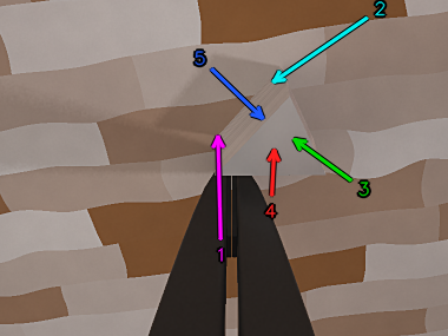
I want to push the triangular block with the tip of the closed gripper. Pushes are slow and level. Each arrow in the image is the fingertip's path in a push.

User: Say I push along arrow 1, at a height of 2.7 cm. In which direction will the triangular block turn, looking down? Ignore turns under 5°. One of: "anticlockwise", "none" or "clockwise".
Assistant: clockwise
